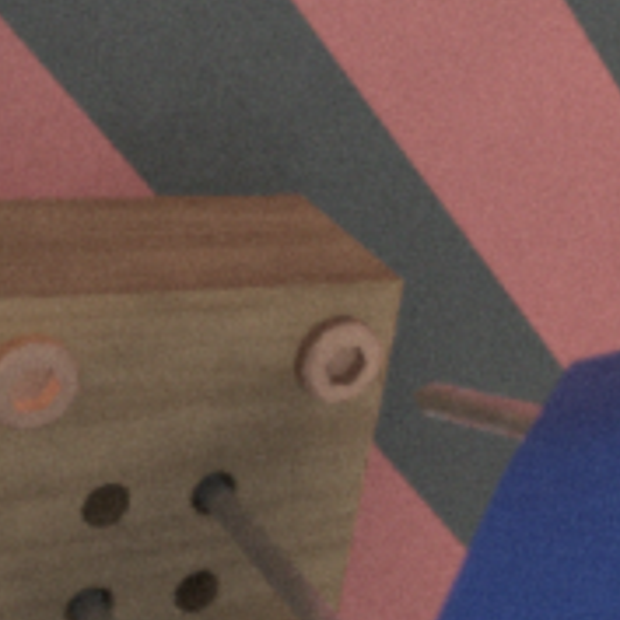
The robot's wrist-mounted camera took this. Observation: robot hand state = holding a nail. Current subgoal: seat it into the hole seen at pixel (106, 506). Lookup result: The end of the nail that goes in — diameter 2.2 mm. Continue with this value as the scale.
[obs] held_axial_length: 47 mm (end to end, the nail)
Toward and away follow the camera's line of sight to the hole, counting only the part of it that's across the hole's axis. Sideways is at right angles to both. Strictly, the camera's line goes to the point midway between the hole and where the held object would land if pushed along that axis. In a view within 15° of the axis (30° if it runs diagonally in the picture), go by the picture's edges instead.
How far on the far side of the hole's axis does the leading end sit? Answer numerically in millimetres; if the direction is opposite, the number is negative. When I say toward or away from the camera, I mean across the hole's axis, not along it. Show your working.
Leading end at (415, 395), hole at (106, 506)
Gap along the axis ≈ 19.0 mm
Pushed straight in, it lands at (293, 283)
Its miss has a component of 45.8 px toward the camera
Scale that way ≈ 11.02 px/mm
Offset = 45.8 / 11.02 = 4.2 mm
Answer: -4.2
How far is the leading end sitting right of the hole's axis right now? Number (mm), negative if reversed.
20.2
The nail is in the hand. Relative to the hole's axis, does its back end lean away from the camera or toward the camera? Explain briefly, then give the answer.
Leading end at (415, 395)
10 mm back along its center line: (478, 410)
If it were straight, that would be at (490, 464)
The difference has a component of 40.1 px toward the camera
At about 11.8 px/mm, that's 40.1 / 11.8 = 3.4 mm
Its back end leans asin(3.4 / 10) = 20° that way, so its leading end points away from the camera
Answer: Toward
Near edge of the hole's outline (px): (92, 492)
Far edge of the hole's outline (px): (120, 520)
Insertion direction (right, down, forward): [-0.59, -0.31, 0.74]
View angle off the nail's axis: 24°
